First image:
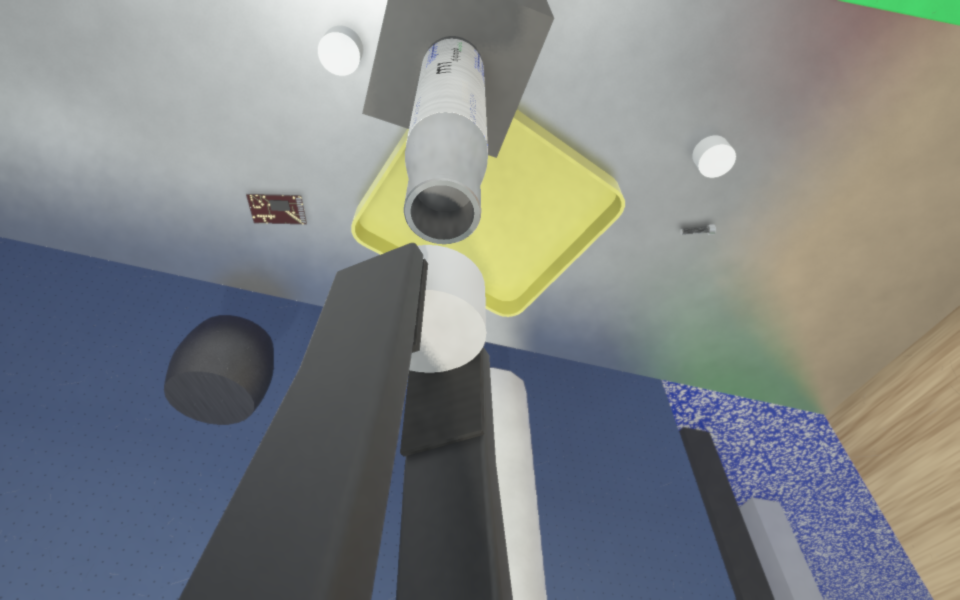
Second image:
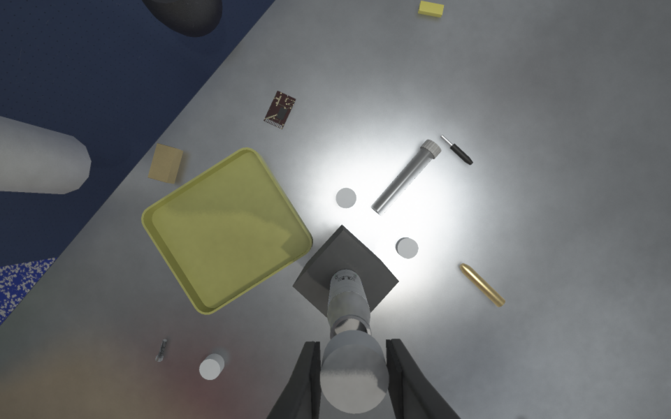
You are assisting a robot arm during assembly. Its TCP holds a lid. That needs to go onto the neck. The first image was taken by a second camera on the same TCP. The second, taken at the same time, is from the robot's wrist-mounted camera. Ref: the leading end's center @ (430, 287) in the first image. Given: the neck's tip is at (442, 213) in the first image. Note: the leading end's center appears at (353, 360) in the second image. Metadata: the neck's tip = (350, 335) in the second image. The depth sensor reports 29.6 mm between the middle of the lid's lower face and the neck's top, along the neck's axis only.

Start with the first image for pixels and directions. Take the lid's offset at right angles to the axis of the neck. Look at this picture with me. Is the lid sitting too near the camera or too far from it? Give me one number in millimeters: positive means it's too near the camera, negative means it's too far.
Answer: -0.9 mm

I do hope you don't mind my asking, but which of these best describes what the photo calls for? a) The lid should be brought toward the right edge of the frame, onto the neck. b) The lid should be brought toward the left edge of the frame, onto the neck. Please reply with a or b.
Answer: a

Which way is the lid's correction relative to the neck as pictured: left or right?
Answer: Right

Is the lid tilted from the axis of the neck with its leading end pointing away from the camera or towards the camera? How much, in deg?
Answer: towards, 1°

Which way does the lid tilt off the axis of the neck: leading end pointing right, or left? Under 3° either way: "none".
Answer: none

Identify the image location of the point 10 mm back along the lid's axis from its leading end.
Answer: (427, 319)

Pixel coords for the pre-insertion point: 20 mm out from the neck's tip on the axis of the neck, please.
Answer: (439, 259)

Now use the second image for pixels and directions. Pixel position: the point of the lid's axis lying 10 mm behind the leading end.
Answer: (354, 372)

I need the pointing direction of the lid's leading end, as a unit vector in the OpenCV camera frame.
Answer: [0.03, 0.01, 1.00]

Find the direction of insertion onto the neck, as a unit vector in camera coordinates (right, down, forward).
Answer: [0.01, 0.00, 1.00]

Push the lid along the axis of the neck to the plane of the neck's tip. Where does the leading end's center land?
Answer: (350, 332)

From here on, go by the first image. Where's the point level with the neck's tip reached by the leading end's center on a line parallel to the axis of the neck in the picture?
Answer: (436, 215)
